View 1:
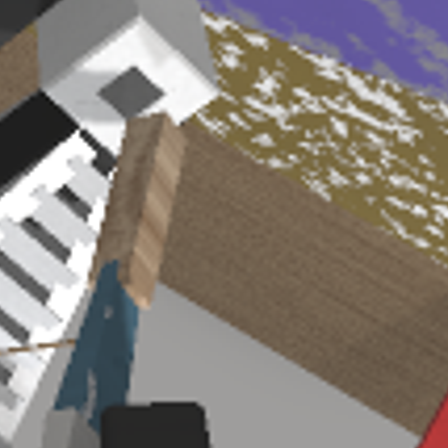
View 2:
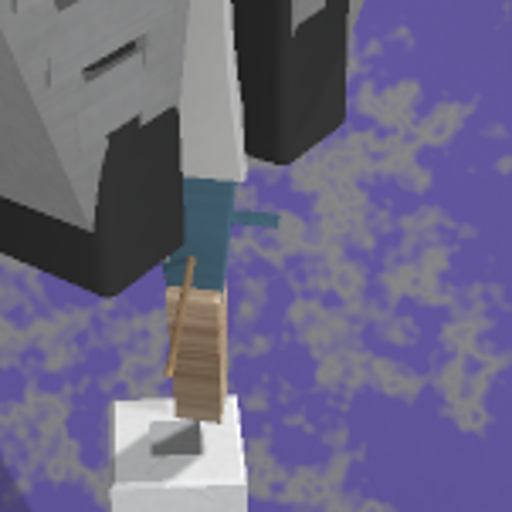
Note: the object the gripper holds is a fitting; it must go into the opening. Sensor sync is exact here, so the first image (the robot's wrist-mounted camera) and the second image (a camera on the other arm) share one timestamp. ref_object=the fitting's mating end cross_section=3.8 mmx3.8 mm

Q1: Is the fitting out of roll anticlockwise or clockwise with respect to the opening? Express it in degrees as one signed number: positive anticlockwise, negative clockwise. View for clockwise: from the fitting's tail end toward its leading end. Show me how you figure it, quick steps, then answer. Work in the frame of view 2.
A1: Across its leading end, its midline runs from [179, 399] to [224, 405]
Matched to the opening, that would run from [179, 403] to [224, 401]
So it's rolled about 13° clockwise
Answer: -13

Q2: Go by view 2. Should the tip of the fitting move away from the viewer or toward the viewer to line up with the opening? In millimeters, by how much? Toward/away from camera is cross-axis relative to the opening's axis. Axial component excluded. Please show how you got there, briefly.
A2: View 2: leading end at [201, 402], opening at [175, 437]
View 1: leading end at [157, 128], opening at [131, 93]
Let g be the gap along the axis, d the offset away from view 2's camera, and s the offset to the right in view 2
s ≈ 2.3 mm
In view 2 it looks 2.8 mm out along the axis: 0.74 g + 0.67 d - 0.01 s = 2.8
In view 1 it looks 3.3 mm out along the axis: 0.57 g - 0.43 d + 0.69 s = 3.3
Solving: g = 3.4 mm, d = 0.5 mm
Answer: Toward, 0.5 mm

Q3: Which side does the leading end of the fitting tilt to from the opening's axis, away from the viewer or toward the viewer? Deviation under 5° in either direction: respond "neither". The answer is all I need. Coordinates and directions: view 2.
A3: Away

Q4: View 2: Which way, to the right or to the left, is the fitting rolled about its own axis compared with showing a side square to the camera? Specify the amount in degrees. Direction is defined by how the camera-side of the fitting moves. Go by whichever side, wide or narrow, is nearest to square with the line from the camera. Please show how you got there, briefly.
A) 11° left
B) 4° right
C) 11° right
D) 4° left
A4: Across its leading end, its midline runs from [179, 399] to [224, 405]
Square to the camera, that would run from [179, 403] to [224, 401]
So it's rolled about 11° to the left
Answer: A

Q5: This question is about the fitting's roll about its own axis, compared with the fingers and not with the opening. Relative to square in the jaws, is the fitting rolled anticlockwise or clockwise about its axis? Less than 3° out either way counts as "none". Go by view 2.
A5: Anticlockwise

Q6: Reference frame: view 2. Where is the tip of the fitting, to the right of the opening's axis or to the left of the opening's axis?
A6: Right

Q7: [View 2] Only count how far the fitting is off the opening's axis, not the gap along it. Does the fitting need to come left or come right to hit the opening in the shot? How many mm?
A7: Left, 2.3 mm
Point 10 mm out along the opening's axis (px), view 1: [141, 163]
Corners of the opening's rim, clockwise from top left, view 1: [95, 92], [134, 64], [166, 94], [127, 122]
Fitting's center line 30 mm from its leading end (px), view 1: [86, 429]
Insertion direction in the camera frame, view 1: [0.01, -0.53, 0.85]
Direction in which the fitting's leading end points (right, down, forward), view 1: [0.26, -0.69, 0.68]
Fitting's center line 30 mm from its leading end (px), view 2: [190, 169]
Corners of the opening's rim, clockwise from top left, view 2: [149, 422], [199, 419], [202, 453], [150, 456]
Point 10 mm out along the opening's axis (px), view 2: [170, 344]
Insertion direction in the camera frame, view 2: [0.09, 0.82, 0.57]
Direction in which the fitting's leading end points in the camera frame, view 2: [0.10, 0.58, 0.81]
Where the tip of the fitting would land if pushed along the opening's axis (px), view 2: [203, 432]
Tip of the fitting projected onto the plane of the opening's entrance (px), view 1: [153, 106]
